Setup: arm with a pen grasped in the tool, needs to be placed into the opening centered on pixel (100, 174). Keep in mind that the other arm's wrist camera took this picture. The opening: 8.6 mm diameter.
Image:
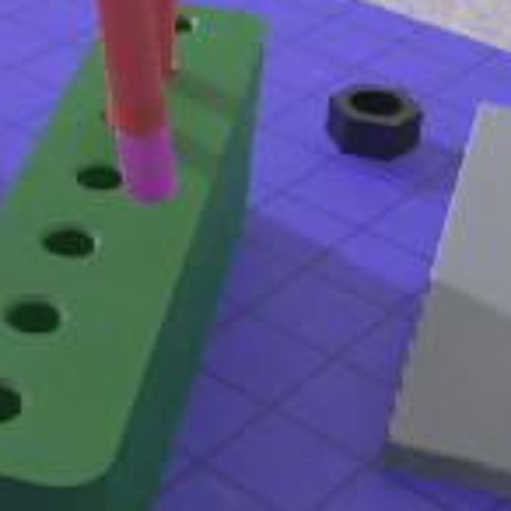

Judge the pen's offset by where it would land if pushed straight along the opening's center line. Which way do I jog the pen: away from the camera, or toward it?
away
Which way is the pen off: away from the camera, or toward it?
toward
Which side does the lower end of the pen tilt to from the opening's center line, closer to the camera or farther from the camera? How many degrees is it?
2° farther
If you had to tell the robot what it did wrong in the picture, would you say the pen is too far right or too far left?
I'd say it's too far right.
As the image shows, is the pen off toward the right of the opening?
Yes
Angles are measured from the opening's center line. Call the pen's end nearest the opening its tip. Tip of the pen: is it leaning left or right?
Right.
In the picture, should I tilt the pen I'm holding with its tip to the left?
Yes
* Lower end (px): [152, 191]
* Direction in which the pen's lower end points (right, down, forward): [0.20, 0.84, 0.51]
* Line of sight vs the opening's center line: 58°
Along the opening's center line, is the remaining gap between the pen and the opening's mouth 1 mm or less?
No
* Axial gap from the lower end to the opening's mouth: 18.3 mm
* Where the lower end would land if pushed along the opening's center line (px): [144, 288]
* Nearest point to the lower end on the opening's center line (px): [106, 84]
